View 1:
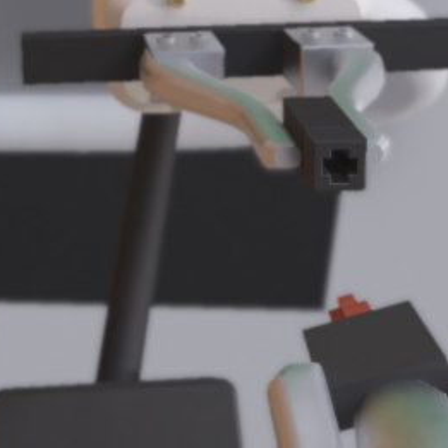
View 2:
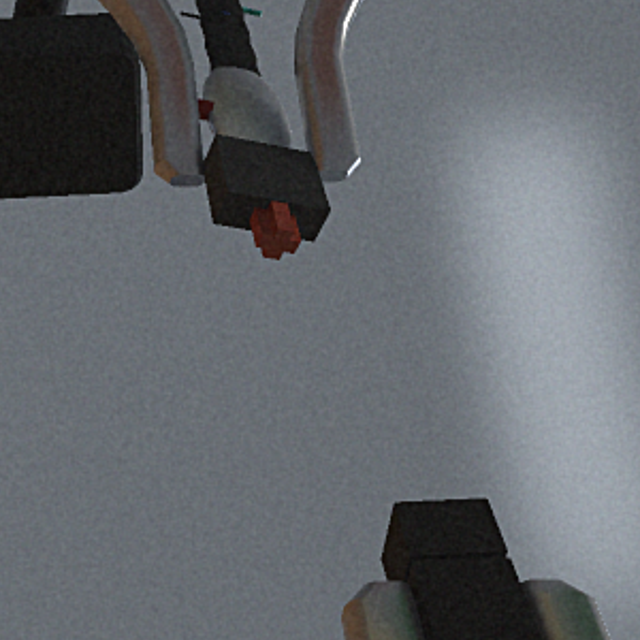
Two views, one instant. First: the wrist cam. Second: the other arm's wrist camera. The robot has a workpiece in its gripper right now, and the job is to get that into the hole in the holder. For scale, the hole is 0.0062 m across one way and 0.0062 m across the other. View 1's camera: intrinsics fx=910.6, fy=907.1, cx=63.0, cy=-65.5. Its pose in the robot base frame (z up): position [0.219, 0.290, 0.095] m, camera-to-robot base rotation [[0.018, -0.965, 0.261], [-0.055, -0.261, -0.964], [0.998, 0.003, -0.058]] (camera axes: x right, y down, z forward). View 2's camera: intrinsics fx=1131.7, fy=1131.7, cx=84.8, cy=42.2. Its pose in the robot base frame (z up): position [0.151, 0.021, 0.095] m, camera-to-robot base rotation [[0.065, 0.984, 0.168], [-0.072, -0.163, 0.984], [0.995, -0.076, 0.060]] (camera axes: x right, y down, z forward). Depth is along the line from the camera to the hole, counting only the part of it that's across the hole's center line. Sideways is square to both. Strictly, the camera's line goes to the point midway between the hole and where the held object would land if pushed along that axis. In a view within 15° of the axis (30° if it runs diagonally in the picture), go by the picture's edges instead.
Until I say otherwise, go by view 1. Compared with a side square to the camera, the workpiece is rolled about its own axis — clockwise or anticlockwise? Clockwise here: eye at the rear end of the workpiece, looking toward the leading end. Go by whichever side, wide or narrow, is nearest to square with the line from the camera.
clockwise
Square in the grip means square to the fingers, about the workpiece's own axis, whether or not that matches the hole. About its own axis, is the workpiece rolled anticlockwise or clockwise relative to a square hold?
anticlockwise
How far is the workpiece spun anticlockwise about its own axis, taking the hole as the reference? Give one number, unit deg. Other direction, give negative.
+16
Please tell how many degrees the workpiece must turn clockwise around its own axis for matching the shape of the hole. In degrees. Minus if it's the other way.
+16
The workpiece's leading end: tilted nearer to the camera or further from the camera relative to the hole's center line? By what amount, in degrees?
1 degree nearer
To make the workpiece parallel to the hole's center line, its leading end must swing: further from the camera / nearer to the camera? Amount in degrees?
1 degree further
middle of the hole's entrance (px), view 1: (339, 166)
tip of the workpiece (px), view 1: (348, 311)
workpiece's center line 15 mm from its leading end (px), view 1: (387, 384)
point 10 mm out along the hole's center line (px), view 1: (357, 191)
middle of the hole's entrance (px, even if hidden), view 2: (432, 525)
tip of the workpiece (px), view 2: (278, 244)
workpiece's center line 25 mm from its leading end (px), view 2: (248, 122)
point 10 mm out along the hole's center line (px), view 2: (404, 443)
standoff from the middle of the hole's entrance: 36.9 mm
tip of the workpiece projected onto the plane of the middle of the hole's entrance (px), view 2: (348, 502)
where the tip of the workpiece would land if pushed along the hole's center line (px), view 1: (286, 193)
